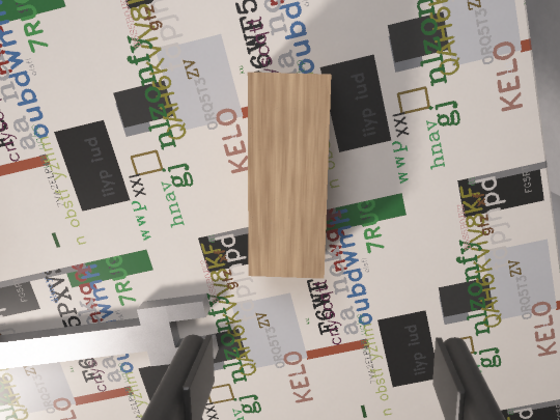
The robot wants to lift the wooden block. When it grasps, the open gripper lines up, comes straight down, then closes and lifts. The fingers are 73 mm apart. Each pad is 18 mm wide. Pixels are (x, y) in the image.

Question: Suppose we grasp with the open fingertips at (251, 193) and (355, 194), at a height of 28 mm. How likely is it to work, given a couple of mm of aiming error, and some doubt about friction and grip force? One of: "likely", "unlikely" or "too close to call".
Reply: too close to call
